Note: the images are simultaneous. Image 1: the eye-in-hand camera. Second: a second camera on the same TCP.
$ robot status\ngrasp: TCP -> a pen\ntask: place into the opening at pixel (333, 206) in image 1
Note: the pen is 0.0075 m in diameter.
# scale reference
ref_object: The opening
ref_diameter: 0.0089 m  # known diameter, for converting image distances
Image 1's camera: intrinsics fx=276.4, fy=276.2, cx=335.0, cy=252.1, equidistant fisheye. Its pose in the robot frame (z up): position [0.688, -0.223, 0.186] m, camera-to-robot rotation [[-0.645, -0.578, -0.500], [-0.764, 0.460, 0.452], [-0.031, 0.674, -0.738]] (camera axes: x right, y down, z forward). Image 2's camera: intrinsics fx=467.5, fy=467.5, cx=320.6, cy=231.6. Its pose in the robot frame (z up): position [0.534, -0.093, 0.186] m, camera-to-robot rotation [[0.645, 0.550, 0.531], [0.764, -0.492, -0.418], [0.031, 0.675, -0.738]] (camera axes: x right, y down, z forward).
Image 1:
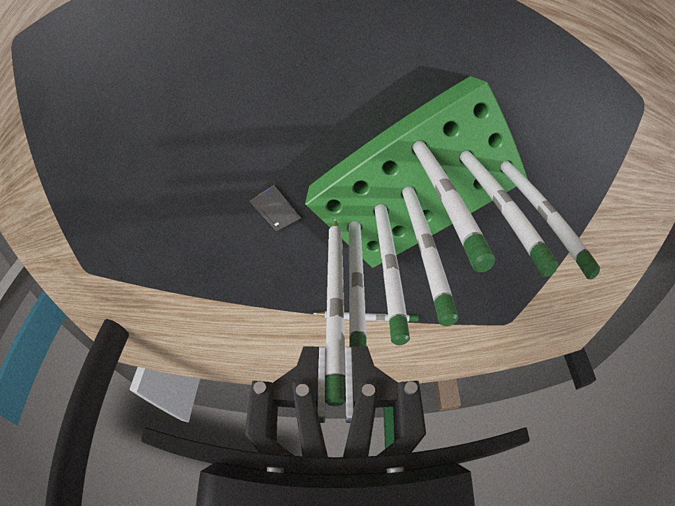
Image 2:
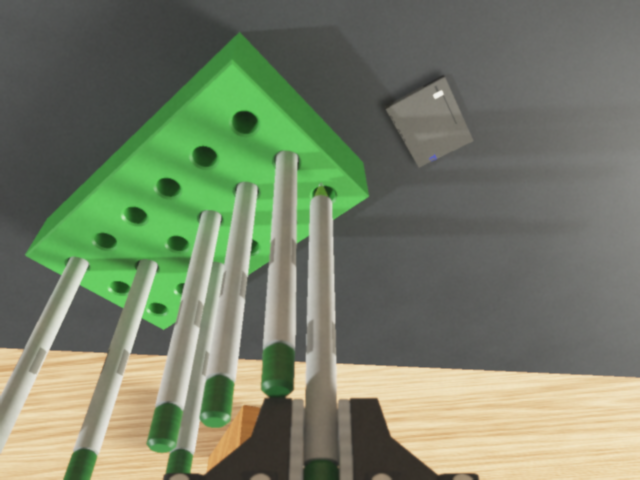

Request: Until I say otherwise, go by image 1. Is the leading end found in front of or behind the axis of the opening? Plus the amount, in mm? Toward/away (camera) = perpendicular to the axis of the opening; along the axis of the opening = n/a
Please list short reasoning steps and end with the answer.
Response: Image 1: leading end at (335,219), opening at (333,206)
Image 2: leading end at (321,183), opening at (323,196)
Let g be the gap along the axis, d the offset away from image 1's camera, and s the offset to the right in image 1
s ≈ 1.4 mm
In image 1 it looks 7.7 mm out along the axis: 0.54 g + 0.84 d - 0.01 s = 7.7
In image 2 it looks -4.7 mm out along the axis: 0.62 g - 0.78 d - 0.08 s = -4.7
Solving: g = 2.3 mm, d = 7.7 mm
Final answer: 7.7 mm behind

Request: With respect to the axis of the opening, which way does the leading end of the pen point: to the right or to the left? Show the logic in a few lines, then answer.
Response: Leading end at (335,219)
50 mm back along its center line: (335,280)
If it were straight, that would be at (332,280)
The difference has a component of 3.2 px to the right
At about 2.09 px/mm, that's 3.2 / 2.09 = 1.5 mm
Its back end leans asin(1.5 / 50) = 2° that way, so its leading end points to the left
Final answer: left

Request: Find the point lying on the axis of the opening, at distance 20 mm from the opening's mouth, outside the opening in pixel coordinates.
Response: (332,226)

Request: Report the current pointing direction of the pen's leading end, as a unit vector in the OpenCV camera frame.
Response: [0.00, -0.67, 0.74]

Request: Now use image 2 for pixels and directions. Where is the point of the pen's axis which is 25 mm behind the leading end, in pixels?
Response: (321,229)

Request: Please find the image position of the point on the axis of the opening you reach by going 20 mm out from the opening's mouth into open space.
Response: (325,231)

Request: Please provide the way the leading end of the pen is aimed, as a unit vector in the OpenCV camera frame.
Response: [0.00, -0.67, 0.74]

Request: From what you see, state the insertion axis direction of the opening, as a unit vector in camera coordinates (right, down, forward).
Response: [-0.03, -0.67, 0.74]

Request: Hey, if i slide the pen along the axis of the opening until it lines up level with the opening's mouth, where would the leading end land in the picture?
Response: (320,179)

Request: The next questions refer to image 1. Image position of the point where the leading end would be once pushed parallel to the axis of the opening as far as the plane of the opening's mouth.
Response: (335,217)

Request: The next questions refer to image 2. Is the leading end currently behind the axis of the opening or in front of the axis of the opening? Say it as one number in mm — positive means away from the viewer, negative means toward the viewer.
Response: -7.8

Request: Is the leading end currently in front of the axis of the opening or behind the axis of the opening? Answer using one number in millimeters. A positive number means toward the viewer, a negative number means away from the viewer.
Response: 7.8
